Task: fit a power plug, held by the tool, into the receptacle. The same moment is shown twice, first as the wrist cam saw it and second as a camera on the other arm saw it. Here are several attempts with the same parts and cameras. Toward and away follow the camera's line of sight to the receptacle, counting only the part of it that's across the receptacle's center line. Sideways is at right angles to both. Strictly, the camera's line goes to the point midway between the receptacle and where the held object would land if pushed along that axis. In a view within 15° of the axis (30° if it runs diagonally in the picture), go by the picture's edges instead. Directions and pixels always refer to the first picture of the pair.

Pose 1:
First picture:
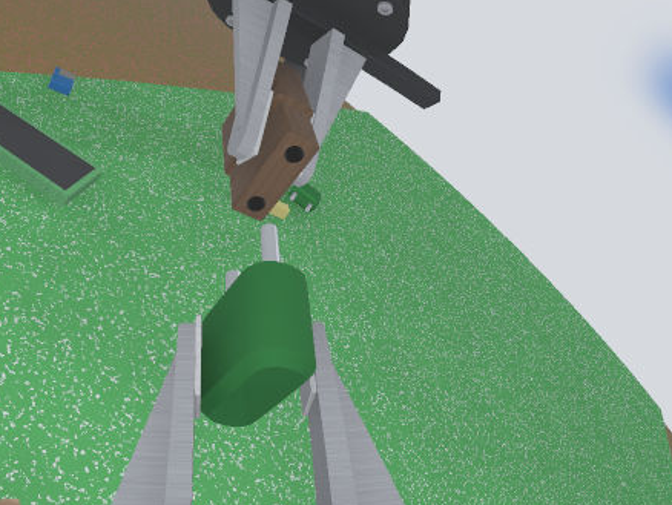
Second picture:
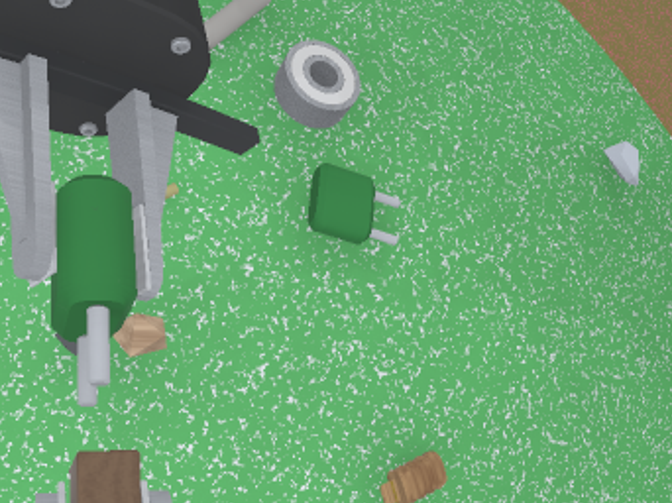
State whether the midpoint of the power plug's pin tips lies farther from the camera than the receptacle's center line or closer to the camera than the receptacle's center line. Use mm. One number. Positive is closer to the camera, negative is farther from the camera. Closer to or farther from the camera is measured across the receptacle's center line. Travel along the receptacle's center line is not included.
-11
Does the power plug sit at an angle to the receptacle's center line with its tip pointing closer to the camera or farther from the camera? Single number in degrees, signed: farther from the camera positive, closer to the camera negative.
0
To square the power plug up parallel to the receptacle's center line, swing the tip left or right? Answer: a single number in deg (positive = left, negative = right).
+2
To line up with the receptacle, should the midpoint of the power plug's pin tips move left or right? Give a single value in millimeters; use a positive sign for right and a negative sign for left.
+9
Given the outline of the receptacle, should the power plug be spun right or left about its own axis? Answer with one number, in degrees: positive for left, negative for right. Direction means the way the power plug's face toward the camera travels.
-3

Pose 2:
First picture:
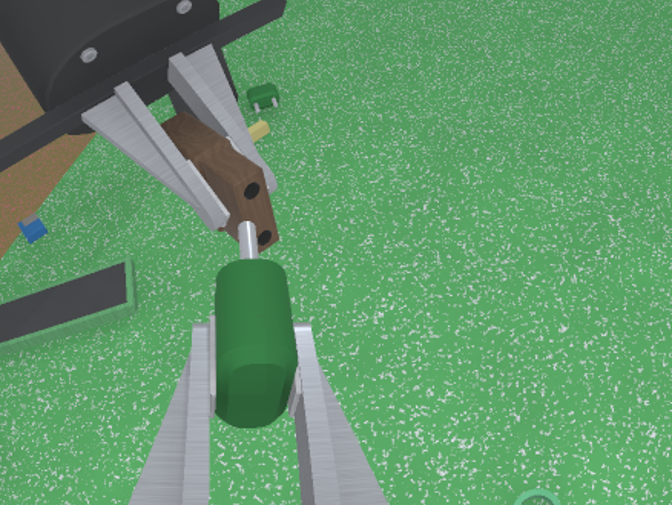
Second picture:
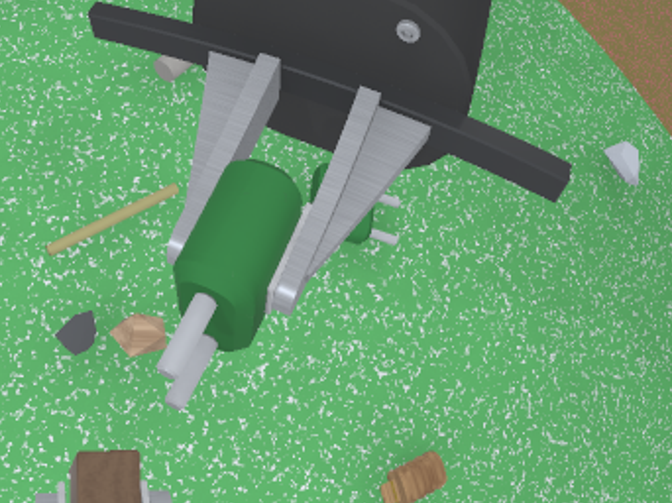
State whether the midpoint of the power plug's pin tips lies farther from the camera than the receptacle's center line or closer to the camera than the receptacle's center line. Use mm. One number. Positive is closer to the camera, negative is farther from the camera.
+8
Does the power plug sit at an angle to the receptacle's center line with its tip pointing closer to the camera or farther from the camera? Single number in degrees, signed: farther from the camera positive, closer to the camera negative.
+16
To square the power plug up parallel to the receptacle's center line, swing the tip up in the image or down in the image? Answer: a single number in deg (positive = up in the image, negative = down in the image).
-28
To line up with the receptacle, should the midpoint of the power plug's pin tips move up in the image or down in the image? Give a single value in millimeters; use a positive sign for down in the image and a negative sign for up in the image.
-10
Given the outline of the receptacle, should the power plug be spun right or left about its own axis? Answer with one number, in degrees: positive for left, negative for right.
+16

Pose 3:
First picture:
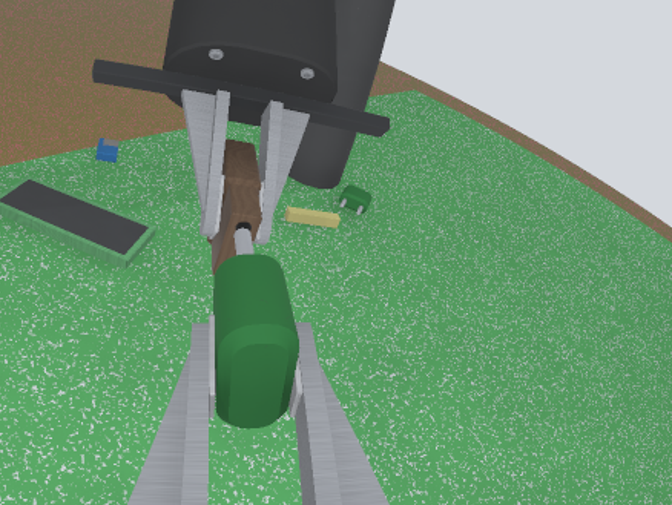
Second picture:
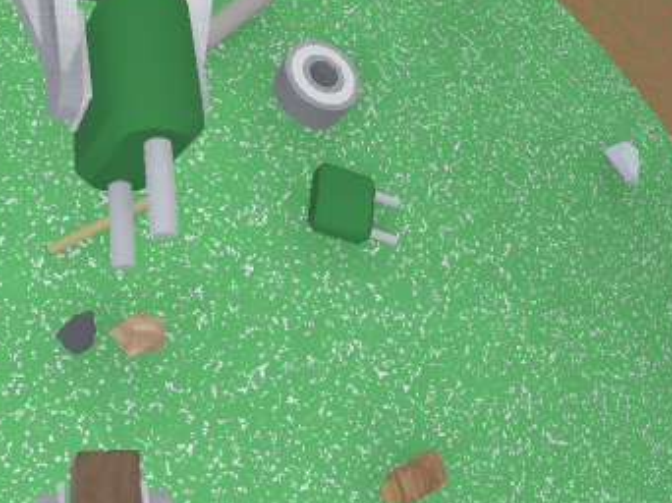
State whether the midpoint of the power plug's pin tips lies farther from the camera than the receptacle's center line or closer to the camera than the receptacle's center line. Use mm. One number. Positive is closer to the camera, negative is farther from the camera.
+23
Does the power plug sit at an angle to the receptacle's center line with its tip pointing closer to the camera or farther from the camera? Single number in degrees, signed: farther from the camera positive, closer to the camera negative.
+7
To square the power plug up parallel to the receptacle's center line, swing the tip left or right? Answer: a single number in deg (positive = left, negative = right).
-2
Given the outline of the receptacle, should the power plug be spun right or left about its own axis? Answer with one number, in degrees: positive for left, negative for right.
-12

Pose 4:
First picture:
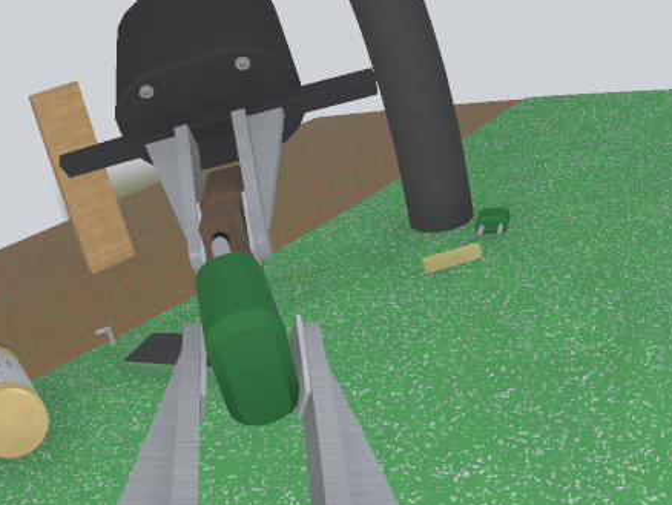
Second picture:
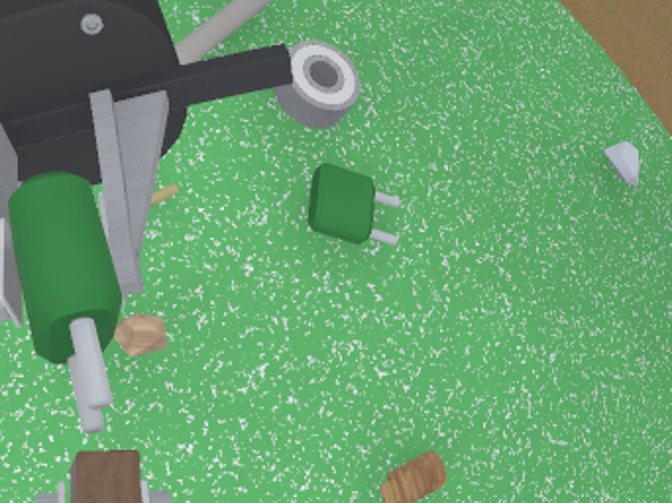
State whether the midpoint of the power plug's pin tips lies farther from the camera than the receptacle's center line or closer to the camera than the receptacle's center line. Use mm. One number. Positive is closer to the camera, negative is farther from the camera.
+3
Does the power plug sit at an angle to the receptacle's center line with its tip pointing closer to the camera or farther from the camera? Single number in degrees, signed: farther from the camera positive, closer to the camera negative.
0
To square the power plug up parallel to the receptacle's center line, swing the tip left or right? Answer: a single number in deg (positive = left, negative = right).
-11
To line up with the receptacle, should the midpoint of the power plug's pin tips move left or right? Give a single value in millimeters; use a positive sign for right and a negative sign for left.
0
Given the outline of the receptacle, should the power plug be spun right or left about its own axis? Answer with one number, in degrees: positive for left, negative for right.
+1

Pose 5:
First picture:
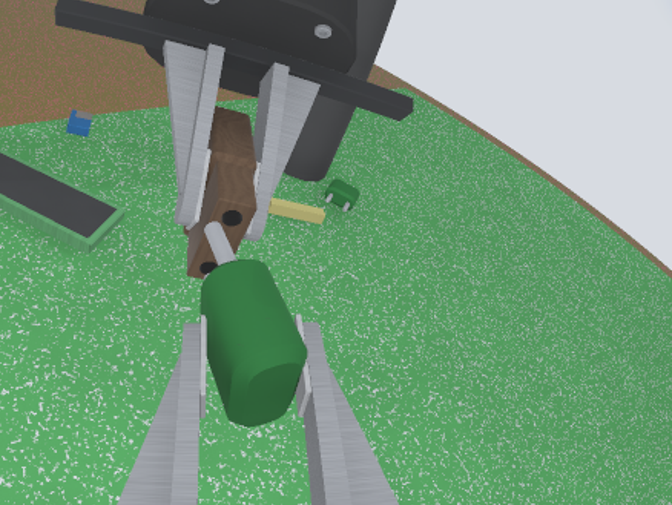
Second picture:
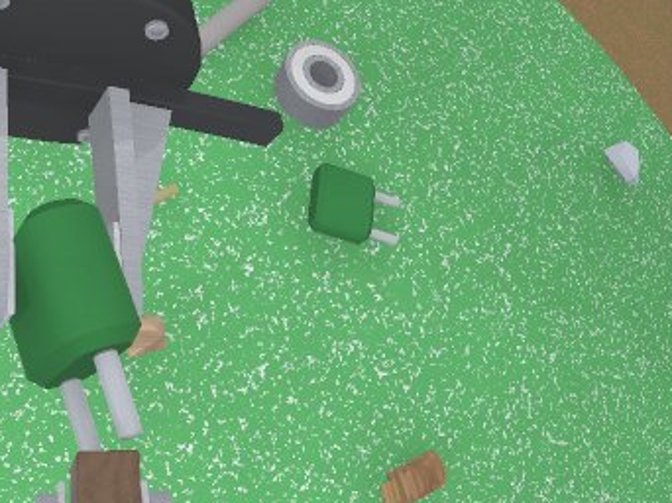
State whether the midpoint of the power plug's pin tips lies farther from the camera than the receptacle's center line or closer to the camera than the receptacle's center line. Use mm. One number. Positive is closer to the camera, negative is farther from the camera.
-1
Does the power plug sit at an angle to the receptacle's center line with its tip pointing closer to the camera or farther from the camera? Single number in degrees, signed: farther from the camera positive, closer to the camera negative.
-3
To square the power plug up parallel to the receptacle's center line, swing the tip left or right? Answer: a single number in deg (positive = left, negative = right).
-16
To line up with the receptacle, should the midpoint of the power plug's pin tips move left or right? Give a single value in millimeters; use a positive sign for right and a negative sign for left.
+2
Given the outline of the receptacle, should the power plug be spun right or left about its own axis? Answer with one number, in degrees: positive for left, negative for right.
-17
